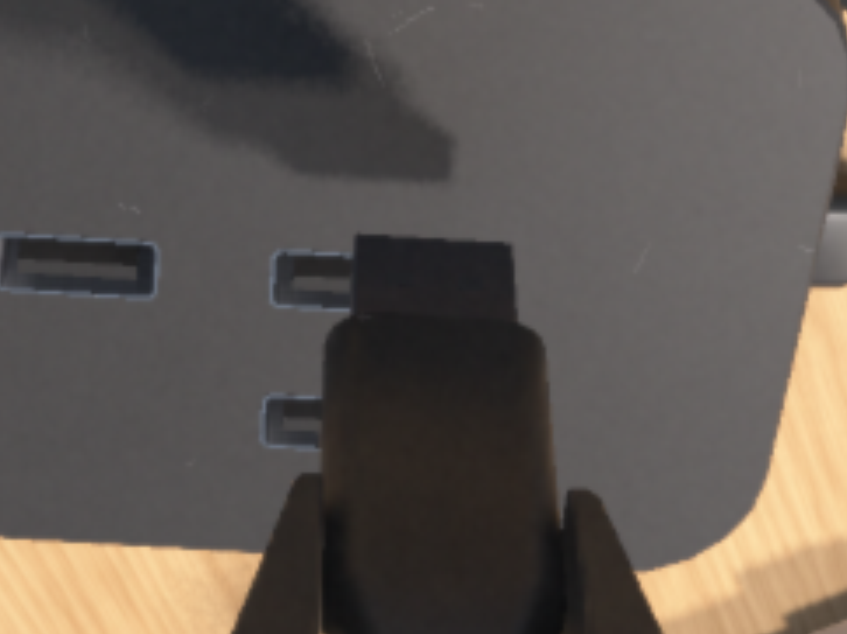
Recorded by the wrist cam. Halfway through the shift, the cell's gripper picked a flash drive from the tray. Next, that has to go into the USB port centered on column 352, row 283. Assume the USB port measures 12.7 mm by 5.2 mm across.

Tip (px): (431, 260)
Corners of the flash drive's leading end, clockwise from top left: (354, 231), (513, 241), (506, 289), (350, 279)
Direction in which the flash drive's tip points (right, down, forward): [0.02, -0.64, 0.77]
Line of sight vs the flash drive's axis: 35.9°
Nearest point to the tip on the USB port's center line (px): (352, 349)
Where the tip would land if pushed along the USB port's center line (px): (429, 194)
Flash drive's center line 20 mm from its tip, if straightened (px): (435, 428)
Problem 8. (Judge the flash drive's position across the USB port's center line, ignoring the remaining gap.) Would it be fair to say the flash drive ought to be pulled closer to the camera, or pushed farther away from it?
pushed
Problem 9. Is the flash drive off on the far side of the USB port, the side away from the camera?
No
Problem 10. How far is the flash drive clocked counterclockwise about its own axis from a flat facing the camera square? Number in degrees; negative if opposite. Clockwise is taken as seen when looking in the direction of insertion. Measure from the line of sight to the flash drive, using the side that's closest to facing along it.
-6.6
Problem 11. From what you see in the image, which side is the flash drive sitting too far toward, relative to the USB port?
The right
